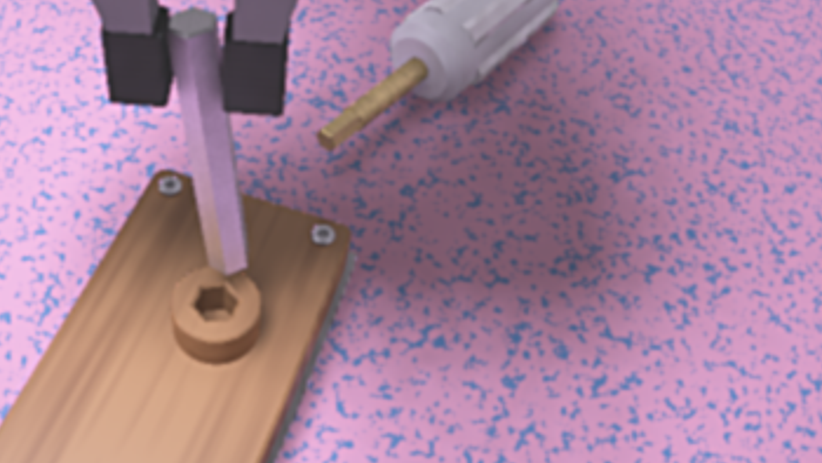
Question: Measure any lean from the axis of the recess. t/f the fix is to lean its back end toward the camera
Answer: true
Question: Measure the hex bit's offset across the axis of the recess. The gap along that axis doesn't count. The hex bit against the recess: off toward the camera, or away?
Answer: away
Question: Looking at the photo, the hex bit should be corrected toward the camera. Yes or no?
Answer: Yes
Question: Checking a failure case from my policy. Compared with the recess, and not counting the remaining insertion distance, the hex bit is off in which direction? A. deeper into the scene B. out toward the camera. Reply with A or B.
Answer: A
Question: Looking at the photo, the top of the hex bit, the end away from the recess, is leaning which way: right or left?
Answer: left
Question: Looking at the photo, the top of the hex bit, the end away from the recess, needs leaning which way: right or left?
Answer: right
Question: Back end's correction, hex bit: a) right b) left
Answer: a
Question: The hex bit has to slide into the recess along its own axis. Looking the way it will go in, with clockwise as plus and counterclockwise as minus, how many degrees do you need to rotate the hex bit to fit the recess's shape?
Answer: +16°
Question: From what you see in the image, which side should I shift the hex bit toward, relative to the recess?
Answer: The left
